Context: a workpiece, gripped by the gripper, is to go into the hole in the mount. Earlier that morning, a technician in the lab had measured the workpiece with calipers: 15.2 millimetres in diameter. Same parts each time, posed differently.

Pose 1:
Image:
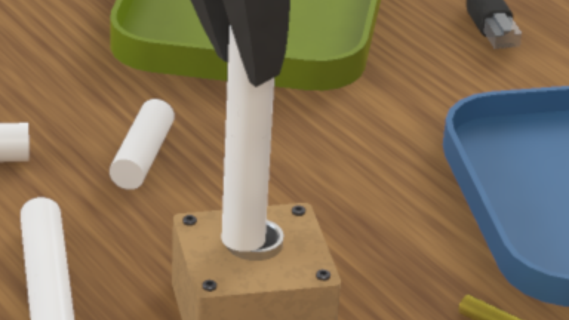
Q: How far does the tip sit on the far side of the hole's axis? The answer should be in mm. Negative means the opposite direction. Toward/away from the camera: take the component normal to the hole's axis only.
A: -2.6
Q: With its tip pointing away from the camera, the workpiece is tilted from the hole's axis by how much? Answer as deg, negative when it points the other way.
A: 0.0
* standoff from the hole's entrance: 0.1 mm

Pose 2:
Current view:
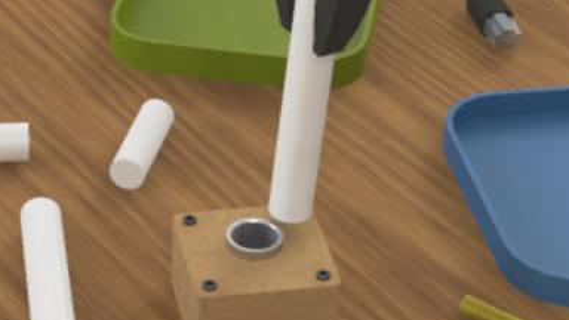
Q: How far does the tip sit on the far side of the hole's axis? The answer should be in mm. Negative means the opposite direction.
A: 13.5
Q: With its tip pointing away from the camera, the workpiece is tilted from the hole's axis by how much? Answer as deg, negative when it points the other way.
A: -0.5
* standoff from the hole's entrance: 1.6 mm

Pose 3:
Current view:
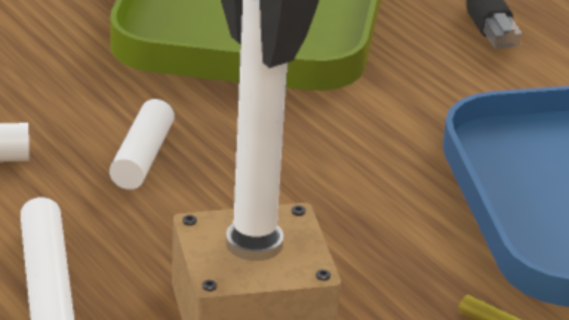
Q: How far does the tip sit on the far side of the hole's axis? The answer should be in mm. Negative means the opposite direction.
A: 0.0
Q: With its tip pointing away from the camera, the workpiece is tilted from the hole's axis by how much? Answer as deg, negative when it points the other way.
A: 0.0
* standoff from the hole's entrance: 4.9 mm

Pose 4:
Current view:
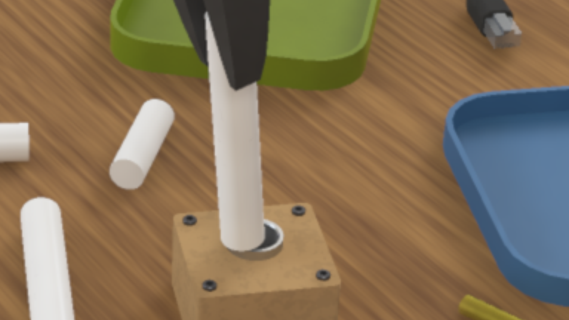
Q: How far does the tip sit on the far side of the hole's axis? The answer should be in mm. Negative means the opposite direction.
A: -3.0
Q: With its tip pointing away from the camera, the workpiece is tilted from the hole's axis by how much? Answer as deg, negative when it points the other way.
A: 2.9
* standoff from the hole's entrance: 0.9 mm

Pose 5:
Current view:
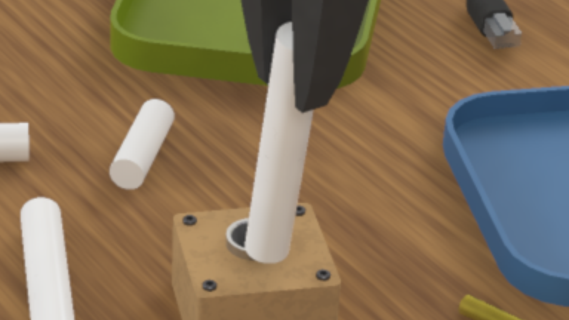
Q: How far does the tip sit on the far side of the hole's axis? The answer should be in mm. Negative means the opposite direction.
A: -13.8
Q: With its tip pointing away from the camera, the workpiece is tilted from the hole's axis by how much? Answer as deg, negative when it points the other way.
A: 7.3
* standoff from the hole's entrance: 4.9 mm

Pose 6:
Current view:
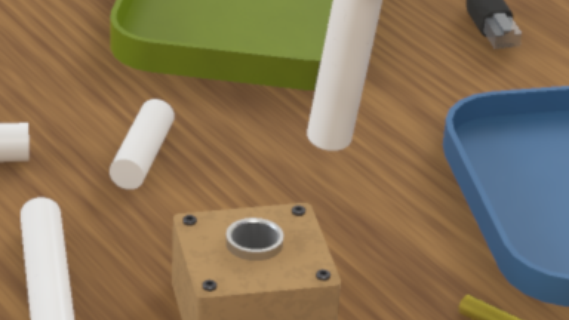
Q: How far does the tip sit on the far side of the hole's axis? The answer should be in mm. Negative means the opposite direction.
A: 6.0
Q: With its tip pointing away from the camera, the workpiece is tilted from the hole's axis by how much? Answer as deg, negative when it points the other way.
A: 8.6
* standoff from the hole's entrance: 39.5 mm

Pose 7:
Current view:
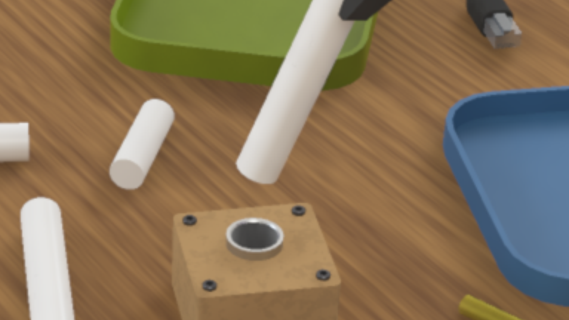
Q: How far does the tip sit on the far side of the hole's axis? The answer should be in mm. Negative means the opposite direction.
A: 4.9
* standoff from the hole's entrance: 24.2 mm

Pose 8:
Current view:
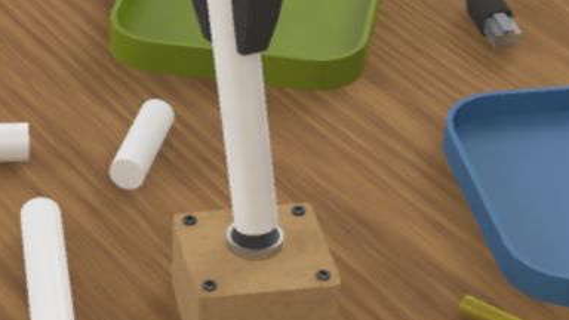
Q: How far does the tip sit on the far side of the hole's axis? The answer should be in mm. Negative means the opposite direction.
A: 1.6
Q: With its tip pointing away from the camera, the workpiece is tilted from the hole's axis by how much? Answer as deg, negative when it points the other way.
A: -3.7
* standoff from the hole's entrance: 3.8 mm
